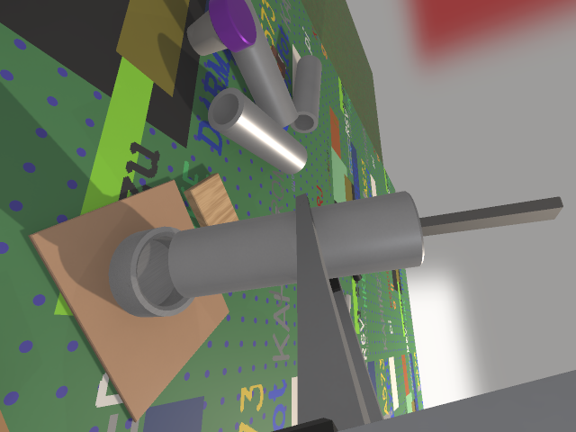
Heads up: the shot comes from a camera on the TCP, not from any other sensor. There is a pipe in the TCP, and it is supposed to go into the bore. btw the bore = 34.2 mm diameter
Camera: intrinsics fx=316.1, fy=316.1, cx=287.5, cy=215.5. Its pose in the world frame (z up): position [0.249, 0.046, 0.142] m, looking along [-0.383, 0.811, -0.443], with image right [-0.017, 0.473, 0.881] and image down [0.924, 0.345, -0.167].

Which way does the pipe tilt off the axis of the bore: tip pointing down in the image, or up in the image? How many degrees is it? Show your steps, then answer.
Tip at (187, 263)
50 mm back along its center line: (287, 247)
If it were straight, that would be at (276, 251)
The difference has a component of 2.7 px up in the image
At about 2.32 px/mm, that's 2.7 / 2.32 = 1.2 mm
Its back end leans asin(1.2 / 50) = 1° that way, so its tip points down in the image
=> 1° down
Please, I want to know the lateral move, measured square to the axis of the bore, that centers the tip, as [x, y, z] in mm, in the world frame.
[2.3, -0.5, 0.0]
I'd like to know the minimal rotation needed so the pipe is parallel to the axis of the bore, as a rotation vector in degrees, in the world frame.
[15, 6, 0]
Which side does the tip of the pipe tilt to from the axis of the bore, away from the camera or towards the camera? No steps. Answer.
towards
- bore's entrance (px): (170, 270)
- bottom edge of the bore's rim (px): (173, 305)
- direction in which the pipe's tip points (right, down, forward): [-0.97, 0.17, 0.17]
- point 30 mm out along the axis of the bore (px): (218, 264)
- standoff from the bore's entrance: 10.3 mm
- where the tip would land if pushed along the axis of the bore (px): (171, 265)
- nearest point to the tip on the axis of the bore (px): (185, 268)
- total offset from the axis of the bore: 2.4 mm
